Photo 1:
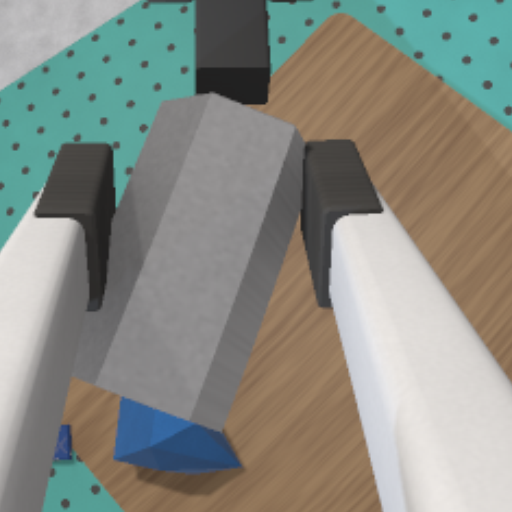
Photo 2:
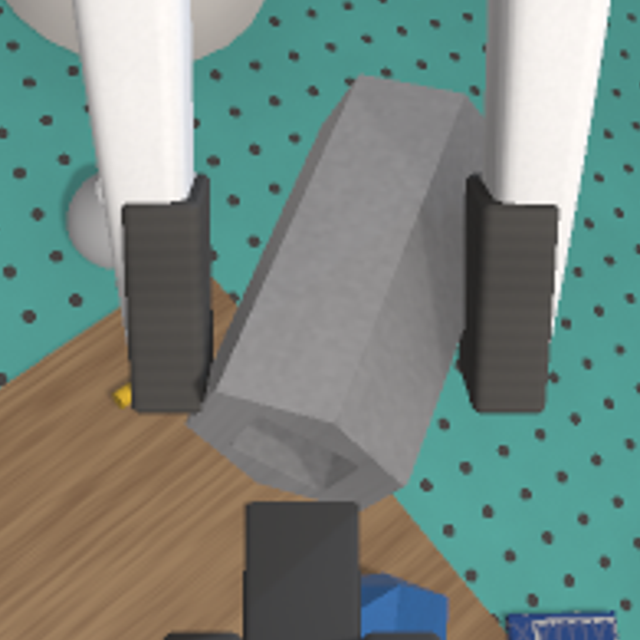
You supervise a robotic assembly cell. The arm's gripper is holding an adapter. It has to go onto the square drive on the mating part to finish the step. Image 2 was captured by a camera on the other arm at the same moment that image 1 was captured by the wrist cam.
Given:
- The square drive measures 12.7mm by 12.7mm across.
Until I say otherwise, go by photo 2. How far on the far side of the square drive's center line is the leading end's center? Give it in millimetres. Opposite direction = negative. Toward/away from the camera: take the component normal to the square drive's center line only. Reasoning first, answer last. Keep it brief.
Photo 2: leading end at [292, 455], square drive at [301, 515]
Photo 1: leading end at [240, 131], square drive at [232, 87]
Let g be the gap along the axis, d the offset away from photo 2's camera, and s the offset to the right in photo 2
s ≈ -1.1 mm
In photo 2 it looks 7.0 mm out along the axis: 0.97 g - 0.23 d = 7.0
In photo 1 it looks 7.5 mm out along the axis: 0.86 g + 0.51 d - 0.02 s = 7.5
Solving: g = 7.6 mm, d = 1.8 mm
=> 1.8

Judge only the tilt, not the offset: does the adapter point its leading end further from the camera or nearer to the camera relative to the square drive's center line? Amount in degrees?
Nearer, 7°

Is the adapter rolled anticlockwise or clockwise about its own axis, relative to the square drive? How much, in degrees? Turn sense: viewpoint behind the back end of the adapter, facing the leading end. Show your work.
Across its leading end, its midline runs from [199, 408] to [382, 501]
Matched to the square drive, that would run from [195, 421] to [390, 490]
So it's rolled about 19° anticlockwise
=> Anticlockwise, 19°

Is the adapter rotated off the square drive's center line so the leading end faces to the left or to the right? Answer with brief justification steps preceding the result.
Leading end at [292, 455]
30 mm back along its center line: [375, 251]
If it were straight, that would be at [292, 223]
The difference has a component of 83.7 px to the right
At about 7.92 px/mm, that's 83.7 / 7.92 = 10.6 mm
Its back end leans asin(10.6 / 30) = 21° that way, so its leading end points to the left
=> Left
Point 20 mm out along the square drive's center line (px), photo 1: [235, 194]
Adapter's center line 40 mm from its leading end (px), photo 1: [154, 354]
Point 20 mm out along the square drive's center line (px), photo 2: [301, 350]
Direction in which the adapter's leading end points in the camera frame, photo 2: [-0.35, 0.86, -0.37]
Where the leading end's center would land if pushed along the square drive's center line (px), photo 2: [292, 519]
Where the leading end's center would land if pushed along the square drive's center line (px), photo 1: [238, 92]

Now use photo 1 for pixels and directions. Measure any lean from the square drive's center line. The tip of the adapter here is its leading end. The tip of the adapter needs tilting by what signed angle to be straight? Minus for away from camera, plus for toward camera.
-6°

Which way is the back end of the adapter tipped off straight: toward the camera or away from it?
The back end is tipped away from the camera.
